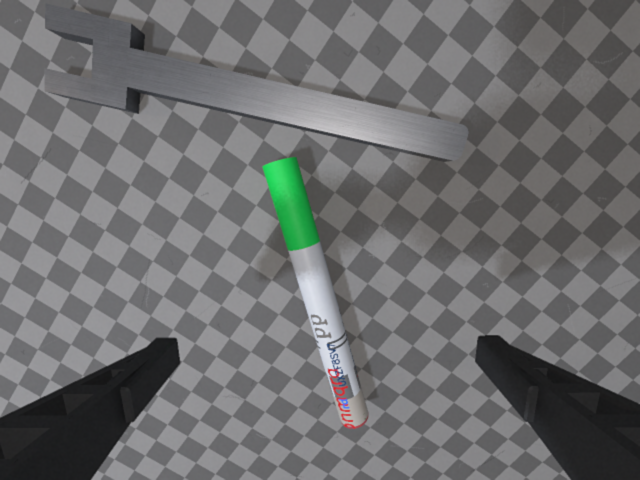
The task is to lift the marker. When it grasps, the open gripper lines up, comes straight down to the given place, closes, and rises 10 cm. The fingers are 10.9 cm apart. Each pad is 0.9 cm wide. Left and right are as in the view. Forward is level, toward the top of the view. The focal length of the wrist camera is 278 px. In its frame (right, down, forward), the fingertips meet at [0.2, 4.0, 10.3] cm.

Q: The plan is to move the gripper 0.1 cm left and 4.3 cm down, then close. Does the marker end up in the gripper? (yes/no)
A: yes

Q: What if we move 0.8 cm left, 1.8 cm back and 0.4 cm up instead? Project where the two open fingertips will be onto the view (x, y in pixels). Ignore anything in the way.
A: [157, 401] and [453, 400]
